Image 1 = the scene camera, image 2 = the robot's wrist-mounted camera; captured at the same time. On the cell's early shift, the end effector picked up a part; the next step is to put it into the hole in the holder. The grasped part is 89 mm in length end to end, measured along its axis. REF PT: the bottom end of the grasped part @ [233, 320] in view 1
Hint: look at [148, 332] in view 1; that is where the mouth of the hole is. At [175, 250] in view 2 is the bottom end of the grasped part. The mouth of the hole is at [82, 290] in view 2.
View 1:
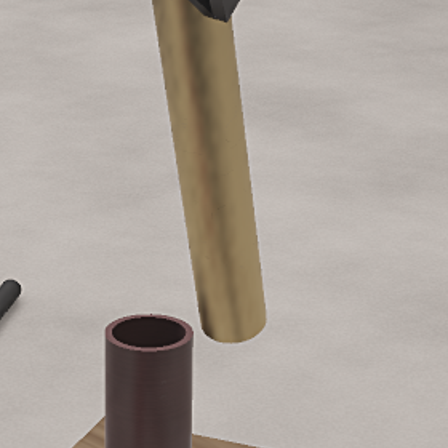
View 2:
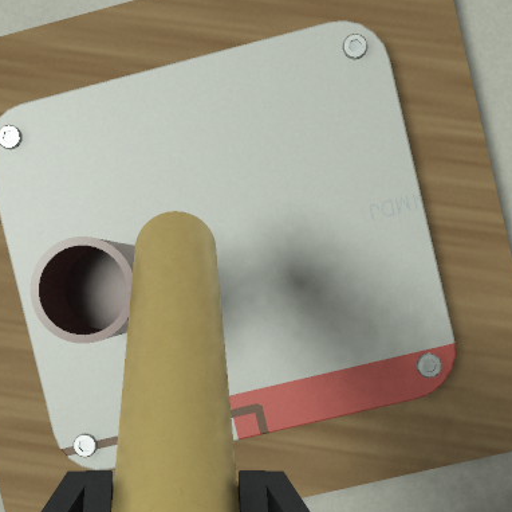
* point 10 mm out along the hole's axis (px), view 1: [149, 281]
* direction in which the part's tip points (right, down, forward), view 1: [0.09, 0.72, 0.69]
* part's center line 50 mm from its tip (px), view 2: [175, 395]
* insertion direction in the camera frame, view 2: [0.10, -0.07, 0.99]
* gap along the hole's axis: 4.4 mm
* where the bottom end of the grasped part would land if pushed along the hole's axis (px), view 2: [178, 251]
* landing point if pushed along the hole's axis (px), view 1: [233, 342]
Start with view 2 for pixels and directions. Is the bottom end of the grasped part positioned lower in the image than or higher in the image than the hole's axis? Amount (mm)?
higher, 5.8 mm
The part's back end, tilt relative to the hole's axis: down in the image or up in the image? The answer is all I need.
down
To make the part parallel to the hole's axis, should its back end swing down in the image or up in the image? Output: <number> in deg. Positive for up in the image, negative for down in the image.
20
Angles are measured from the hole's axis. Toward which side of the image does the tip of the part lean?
Left
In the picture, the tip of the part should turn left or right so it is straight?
right
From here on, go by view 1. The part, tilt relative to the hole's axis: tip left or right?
right
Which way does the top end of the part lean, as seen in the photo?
Left
